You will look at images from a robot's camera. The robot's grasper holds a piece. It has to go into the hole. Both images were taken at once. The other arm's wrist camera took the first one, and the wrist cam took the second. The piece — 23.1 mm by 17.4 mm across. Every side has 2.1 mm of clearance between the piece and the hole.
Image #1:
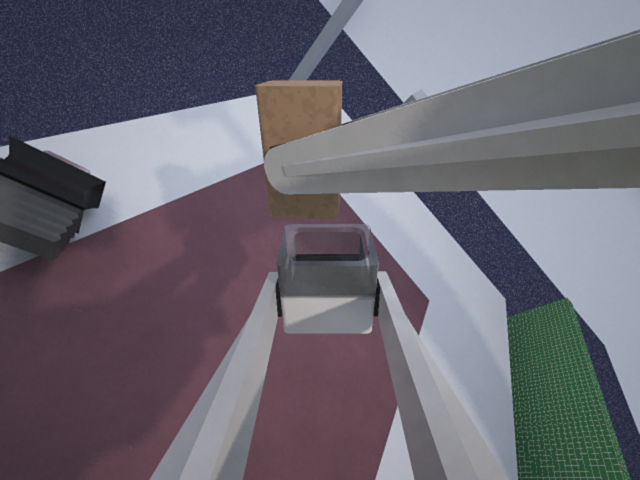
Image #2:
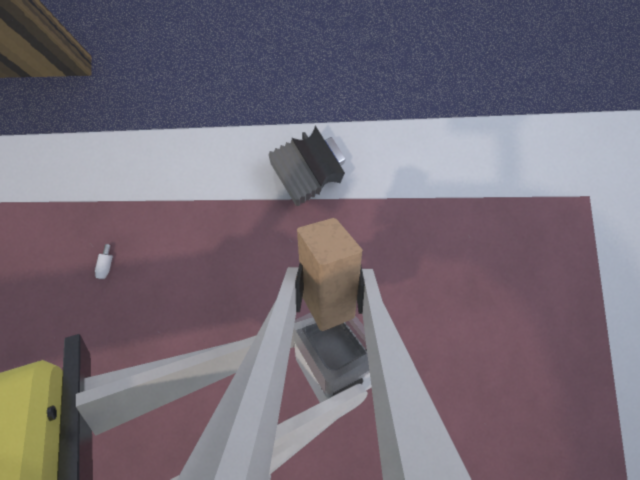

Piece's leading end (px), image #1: [306, 207]
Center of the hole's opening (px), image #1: [327, 242]
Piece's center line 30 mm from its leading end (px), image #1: [302, 118]
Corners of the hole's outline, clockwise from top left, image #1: [294, 229], [360, 228], [366, 258], [289, 258]
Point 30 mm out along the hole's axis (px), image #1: [327, 166]
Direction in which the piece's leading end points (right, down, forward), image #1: [0.01, 0.85, 0.53]
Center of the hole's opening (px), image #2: [335, 335]
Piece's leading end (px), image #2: [327, 305]
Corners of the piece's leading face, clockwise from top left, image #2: [300, 293], [333, 282], [356, 317], [320, 332]
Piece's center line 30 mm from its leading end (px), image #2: [328, 257]
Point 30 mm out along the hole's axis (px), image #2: [337, 294]
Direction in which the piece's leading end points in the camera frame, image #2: [-0.01, 0.76, 0.65]
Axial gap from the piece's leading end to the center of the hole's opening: 15.0 mm
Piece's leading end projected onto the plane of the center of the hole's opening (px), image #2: [327, 324]
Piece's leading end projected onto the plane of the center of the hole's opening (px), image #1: [308, 242]
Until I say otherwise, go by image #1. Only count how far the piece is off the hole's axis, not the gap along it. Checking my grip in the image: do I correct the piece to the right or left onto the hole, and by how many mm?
Right, 7.5 mm
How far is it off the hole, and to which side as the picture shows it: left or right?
7.5 mm to the left
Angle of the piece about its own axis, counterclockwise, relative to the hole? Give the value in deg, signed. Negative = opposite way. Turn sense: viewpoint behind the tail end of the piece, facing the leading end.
-5
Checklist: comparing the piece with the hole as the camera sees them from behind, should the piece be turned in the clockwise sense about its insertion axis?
No
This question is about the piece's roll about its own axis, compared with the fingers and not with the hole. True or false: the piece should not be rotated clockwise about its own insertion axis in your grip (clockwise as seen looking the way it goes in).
False
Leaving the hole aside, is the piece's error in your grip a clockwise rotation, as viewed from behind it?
No
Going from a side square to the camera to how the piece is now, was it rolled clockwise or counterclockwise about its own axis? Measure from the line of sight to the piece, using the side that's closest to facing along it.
Clockwise
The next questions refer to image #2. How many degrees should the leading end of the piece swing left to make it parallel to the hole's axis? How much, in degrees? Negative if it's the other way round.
0
